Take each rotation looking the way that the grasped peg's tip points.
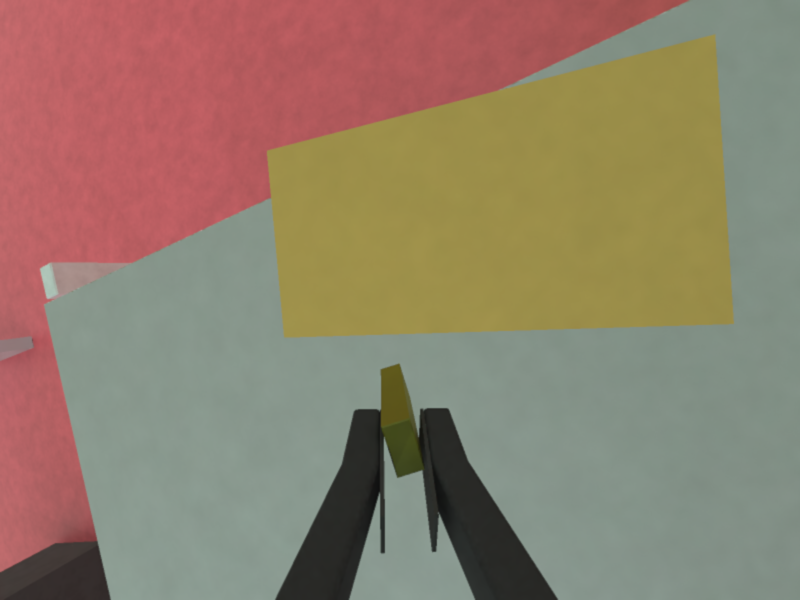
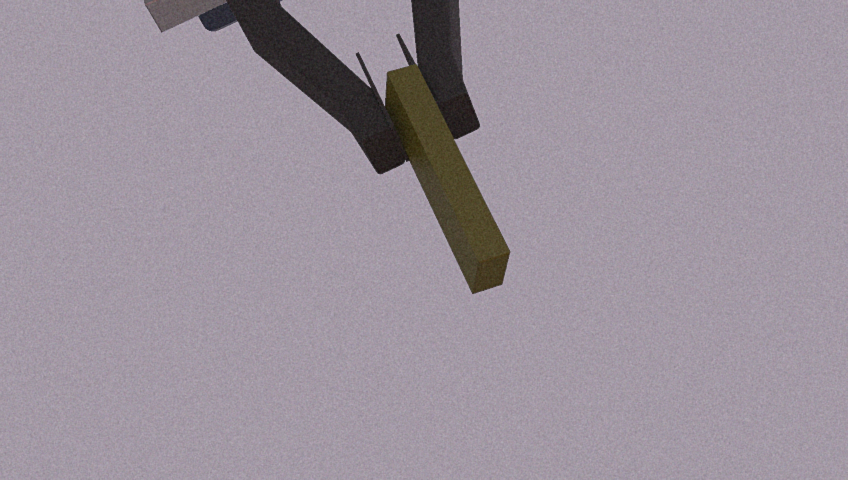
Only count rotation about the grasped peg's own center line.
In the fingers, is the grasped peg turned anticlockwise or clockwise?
anticlockwise

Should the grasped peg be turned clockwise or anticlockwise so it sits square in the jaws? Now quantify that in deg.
17 deg clockwise

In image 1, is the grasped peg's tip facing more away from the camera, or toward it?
away
